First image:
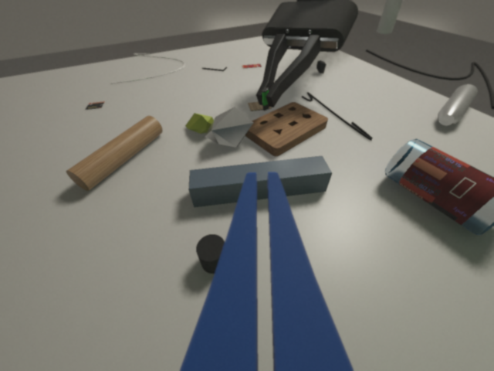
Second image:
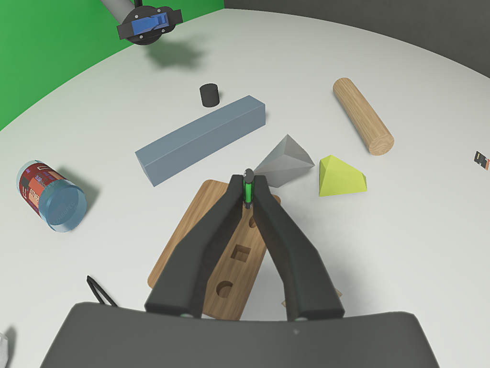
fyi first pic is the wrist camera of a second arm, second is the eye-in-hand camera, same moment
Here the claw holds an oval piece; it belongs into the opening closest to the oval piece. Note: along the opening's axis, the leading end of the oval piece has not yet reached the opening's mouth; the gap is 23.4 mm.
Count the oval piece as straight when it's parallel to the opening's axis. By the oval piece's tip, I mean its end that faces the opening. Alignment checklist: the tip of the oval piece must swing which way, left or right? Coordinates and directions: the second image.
right
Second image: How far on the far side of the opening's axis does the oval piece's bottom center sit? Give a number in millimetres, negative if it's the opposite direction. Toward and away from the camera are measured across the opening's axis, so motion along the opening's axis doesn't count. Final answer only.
1.1
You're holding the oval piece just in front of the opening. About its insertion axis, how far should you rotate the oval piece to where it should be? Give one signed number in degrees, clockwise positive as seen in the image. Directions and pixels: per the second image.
+19°
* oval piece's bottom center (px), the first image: [266, 108]
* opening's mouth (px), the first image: [263, 122]
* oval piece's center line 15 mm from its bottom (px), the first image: [265, 98]
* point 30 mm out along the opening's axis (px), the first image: [264, 103]
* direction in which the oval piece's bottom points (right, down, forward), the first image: [0.11, 0.71, 0.70]
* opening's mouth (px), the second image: [254, 220]
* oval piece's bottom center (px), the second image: [248, 201]
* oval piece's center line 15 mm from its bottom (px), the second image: [248, 187]
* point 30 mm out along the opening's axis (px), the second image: [252, 197]
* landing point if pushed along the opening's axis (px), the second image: [249, 219]
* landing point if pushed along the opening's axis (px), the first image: [265, 123]
